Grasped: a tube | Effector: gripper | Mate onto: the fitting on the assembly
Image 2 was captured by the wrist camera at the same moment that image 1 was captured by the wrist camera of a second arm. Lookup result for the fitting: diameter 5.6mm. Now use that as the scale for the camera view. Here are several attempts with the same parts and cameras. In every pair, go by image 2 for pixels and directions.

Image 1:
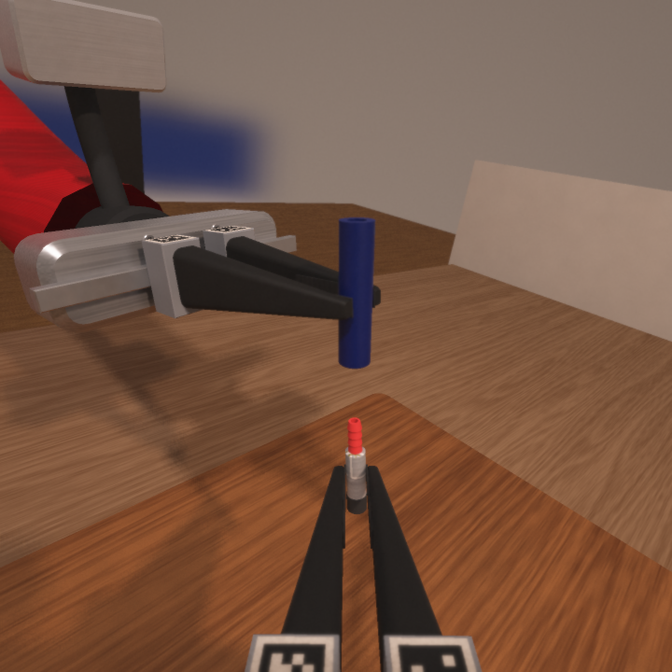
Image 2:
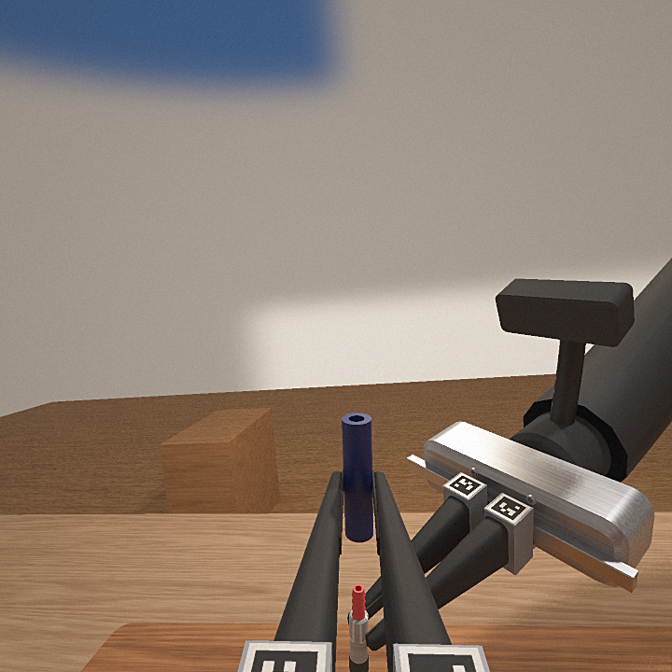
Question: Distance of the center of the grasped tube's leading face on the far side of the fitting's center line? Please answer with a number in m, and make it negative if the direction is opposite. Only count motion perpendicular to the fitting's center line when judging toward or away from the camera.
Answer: 0.0011
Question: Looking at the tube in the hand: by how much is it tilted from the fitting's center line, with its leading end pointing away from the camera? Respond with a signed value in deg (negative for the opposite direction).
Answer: -2
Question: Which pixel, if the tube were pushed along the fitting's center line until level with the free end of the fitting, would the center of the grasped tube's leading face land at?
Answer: [359, 586]
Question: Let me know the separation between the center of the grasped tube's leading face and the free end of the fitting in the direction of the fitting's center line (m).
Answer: 0.0248

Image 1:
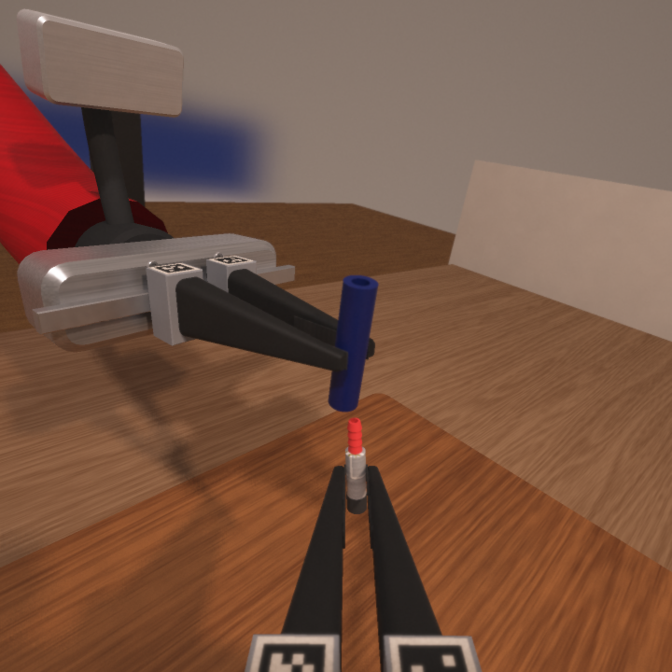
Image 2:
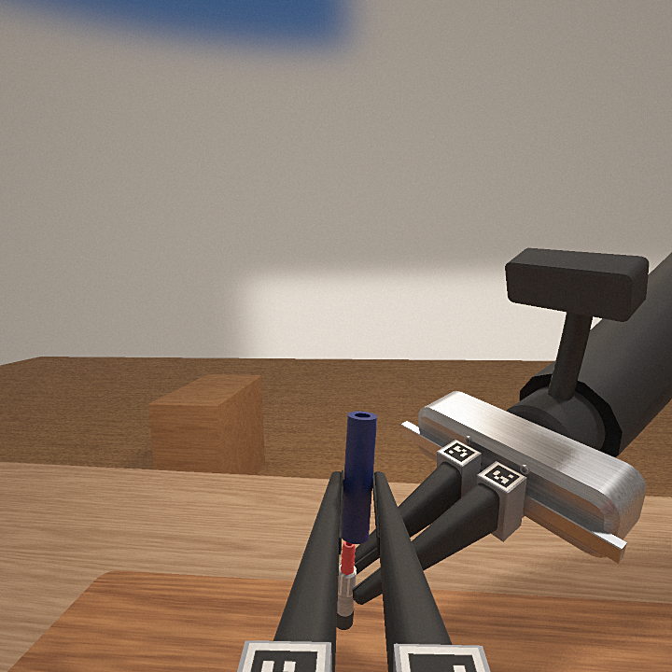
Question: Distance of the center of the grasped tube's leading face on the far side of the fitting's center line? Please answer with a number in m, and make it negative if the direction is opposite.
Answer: -0.0037
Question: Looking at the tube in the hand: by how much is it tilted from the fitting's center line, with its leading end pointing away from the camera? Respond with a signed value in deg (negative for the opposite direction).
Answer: -11
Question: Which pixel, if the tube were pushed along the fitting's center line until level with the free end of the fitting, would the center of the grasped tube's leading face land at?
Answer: [353, 551]
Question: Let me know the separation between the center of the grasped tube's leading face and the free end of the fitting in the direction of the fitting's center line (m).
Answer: 0.0072
